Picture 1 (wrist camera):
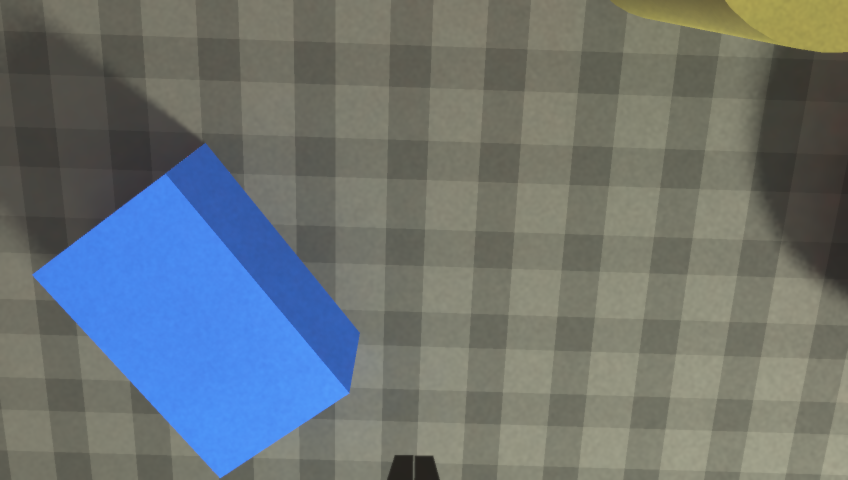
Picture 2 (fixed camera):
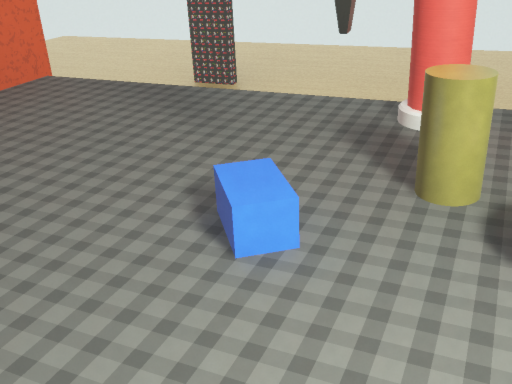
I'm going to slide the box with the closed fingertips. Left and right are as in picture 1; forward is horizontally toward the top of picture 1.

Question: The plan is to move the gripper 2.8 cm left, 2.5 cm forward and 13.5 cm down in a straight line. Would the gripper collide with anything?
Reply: No
